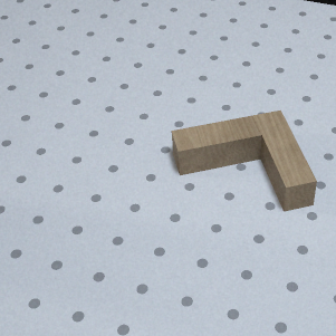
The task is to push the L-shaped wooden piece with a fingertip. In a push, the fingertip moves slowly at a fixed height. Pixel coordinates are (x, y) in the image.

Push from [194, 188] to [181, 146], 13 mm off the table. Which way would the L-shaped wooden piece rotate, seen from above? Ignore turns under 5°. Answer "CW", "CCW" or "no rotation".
CW

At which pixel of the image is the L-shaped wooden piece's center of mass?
[252, 152]

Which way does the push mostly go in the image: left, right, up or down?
up
